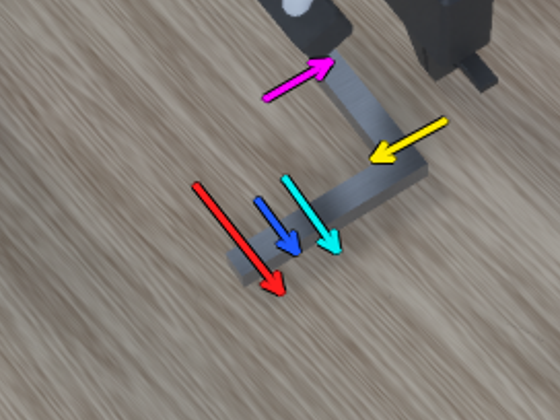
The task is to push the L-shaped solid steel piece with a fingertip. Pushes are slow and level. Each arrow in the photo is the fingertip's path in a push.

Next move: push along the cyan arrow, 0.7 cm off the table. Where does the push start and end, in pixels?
From (285, 178) to (336, 250)

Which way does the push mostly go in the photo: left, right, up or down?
down

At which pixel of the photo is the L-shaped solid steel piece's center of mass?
(340, 172)

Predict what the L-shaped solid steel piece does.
It slides, and turns counterclockwise by about 25° (seen from above).
